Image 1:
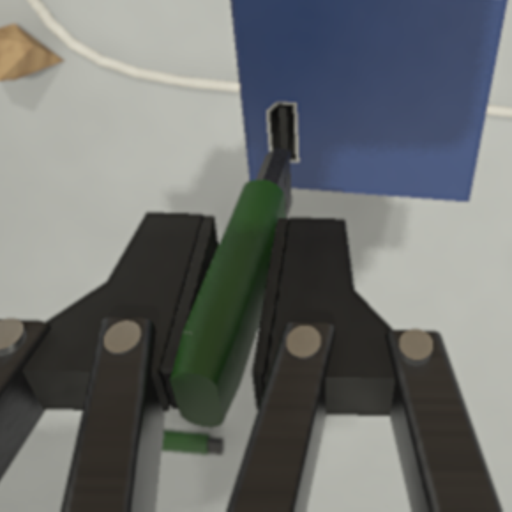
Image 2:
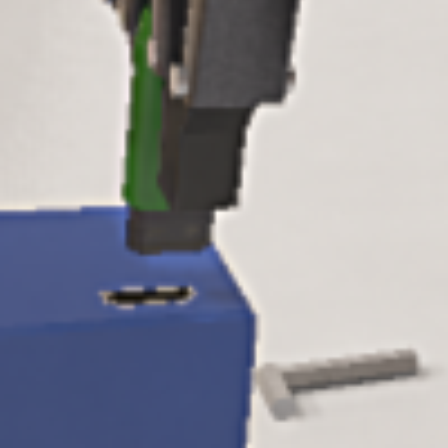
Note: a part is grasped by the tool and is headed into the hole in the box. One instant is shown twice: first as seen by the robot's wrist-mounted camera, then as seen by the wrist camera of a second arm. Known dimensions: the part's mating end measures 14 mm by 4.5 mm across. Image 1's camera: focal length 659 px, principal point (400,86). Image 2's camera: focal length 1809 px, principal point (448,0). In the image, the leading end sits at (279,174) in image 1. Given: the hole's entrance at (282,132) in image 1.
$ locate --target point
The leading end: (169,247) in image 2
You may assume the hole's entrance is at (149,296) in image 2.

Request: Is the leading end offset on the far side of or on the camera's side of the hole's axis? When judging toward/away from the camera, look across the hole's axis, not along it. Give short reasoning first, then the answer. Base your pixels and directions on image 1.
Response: Image 1: leading end at (279,174), hole at (282,132)
Image 2: leading end at (169,247), hole at (149,296)
Let g be the gap along the axis, d the offset away from image 1's camera, and s the offset to the right in image 1
s ≈ 1.4 mm
In image 1 it looks 7.7 mm out along the axis: 0.69 g + 0.73 d - 0.01 s = 7.7
In image 2 it looks 2.7 mm across the axis (right is positive): 1.0 d - 0.02 s = 2.7
Solving: g = 8.3 mm, d = 2.7 mm
So: far side
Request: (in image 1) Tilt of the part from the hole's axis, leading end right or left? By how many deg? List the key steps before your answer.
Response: Leading end at (279,174)
30 mm back along its center line: (227,318)
If it were straight, that would be at (241,320)
The difference has a component of 13.6 px left
At about 6.8 px/mm, that's 13.6 / 6.8 = 2.0 mm
Its rear end leans asin(2.0 / 30) = 4° that way, so its leading end points right
So: right, 4°
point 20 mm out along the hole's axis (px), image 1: (260,212)
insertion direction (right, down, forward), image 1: [0.04, -0.61, 0.79]
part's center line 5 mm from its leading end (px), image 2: (171,220)
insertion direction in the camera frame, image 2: [-0.11, 0.95, 0.28]
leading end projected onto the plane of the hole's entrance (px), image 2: (166,293)
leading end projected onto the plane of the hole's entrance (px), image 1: (287,144)
